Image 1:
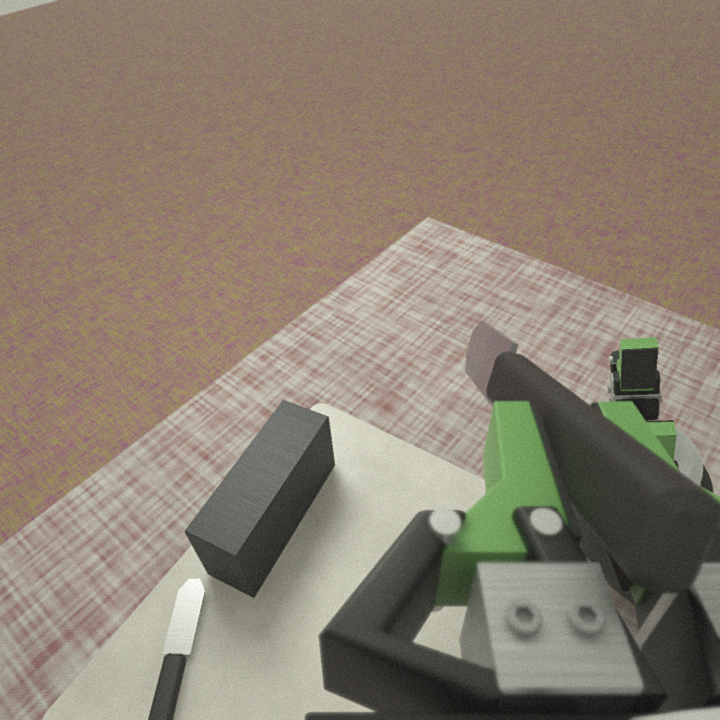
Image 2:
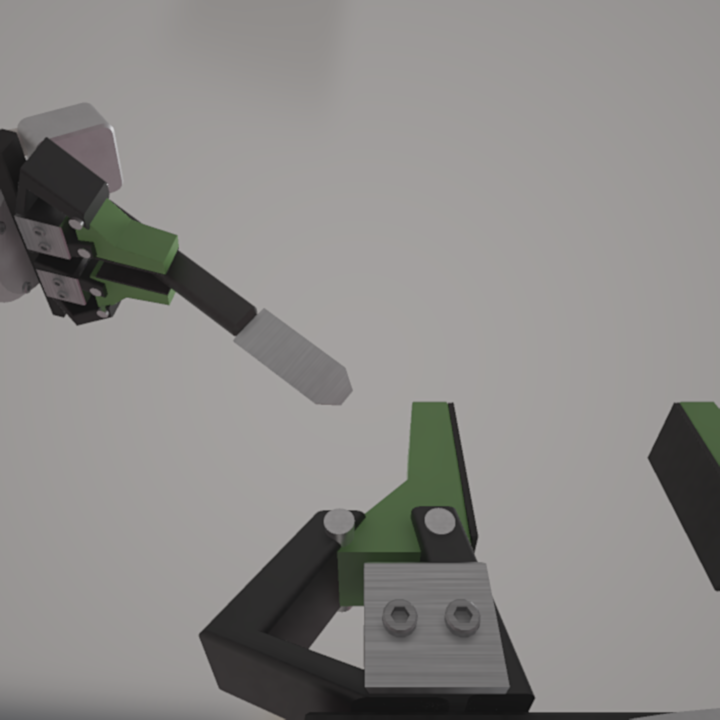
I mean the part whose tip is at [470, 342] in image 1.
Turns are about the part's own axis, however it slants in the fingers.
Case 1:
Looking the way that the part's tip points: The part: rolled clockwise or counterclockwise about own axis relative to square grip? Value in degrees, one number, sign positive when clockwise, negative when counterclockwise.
+14

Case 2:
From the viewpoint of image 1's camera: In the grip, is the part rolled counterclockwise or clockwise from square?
Clockwise
